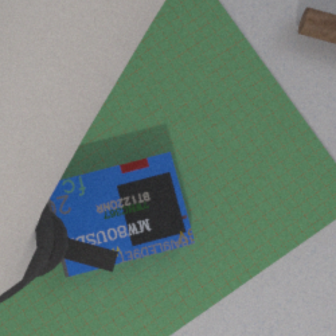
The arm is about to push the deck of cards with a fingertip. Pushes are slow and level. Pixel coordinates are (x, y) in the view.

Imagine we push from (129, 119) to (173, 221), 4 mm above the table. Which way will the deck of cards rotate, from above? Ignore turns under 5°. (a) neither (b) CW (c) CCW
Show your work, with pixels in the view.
In the view, it goes mostly down.
The center of mass is at (118, 214).
The push's line passes right of the center of mass.
Pushing down, right of the center of mass, turns it clockwise.
Answer: b
